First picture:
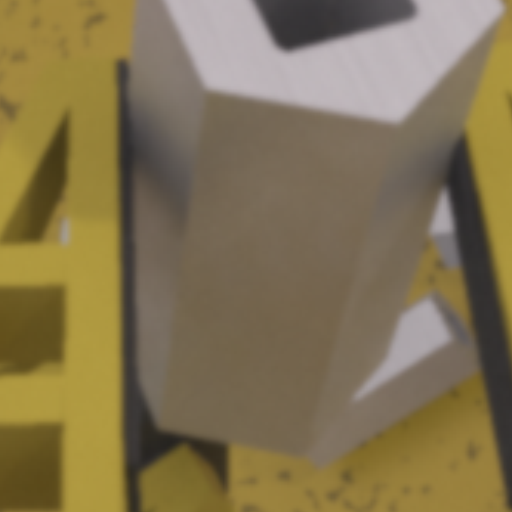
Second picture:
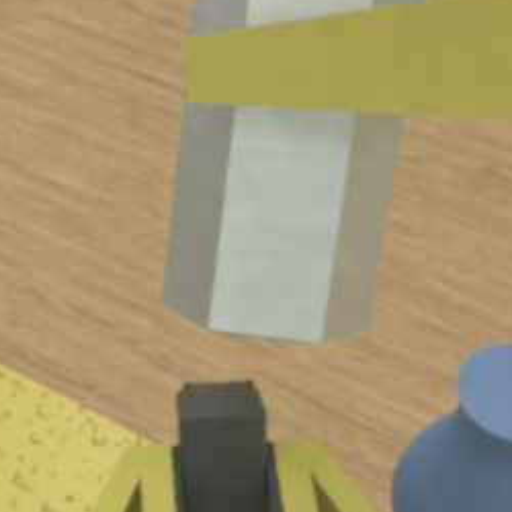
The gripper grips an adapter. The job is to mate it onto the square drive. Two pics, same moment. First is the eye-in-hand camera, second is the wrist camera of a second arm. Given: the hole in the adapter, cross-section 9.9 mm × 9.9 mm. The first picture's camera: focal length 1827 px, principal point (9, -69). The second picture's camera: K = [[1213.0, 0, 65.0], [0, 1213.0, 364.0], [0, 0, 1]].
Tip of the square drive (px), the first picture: (162, 352)
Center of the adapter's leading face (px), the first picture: (246, 333)
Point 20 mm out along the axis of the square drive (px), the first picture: (159, 209)
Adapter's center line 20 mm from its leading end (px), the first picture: (272, 208)
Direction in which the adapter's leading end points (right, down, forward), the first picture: [0.00, 0.64, 0.77]
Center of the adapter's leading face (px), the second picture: (264, 318)
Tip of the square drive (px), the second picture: (220, 389)
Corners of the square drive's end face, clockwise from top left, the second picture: (183, 381), (252, 378), (259, 399), (186, 402)
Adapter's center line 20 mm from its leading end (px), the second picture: (288, 139)
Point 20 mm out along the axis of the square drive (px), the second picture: (216, 210)
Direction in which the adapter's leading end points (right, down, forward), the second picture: [-0.09, 0.96, 0.27]
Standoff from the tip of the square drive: 0.0067 m
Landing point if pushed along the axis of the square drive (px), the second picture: (264, 374)
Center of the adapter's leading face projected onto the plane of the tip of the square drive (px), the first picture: (244, 378)
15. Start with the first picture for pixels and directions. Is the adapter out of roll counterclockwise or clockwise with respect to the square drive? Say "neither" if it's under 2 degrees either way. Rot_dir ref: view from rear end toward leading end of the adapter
Clockwise
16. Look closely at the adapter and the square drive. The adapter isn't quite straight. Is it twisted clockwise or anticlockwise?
clockwise
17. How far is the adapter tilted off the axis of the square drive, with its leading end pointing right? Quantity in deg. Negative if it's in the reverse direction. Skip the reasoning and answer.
-4
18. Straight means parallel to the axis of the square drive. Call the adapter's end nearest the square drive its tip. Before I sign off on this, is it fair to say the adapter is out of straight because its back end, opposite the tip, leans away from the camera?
No
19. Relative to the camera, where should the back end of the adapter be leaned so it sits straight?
Away from the camera
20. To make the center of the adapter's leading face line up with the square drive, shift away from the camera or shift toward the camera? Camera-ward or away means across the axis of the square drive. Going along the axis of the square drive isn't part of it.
Away
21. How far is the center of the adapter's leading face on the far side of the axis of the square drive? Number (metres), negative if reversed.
-0.0023
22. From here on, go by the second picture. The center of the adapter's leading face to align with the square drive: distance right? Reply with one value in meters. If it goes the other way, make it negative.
-0.0050
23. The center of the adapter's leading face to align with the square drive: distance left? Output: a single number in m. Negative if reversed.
0.0050
